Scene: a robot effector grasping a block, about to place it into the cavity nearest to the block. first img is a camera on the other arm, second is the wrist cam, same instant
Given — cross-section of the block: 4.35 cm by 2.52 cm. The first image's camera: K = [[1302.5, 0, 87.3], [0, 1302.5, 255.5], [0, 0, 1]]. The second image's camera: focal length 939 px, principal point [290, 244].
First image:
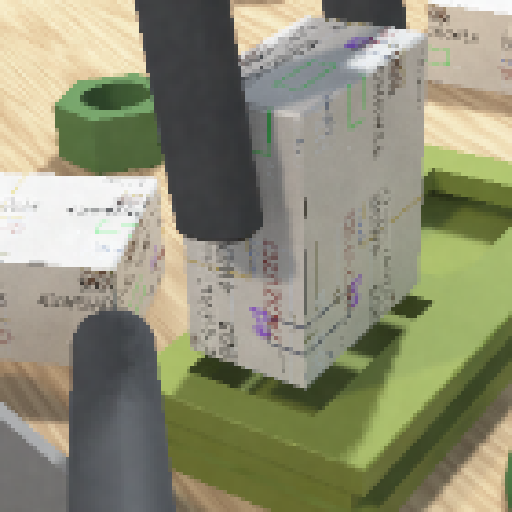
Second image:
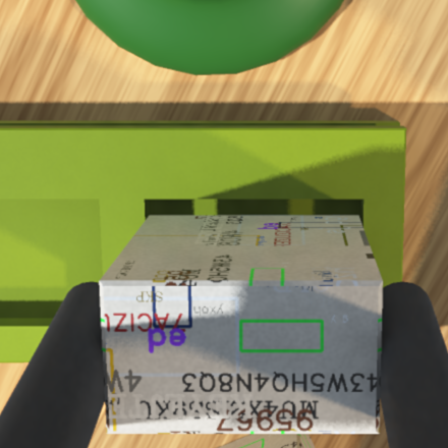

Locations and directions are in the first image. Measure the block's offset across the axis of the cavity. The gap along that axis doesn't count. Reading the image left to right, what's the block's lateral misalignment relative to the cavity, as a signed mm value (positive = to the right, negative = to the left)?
-1.1 mm
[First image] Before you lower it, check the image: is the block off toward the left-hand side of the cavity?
Yes
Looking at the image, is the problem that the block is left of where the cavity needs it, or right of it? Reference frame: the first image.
It's left of it.
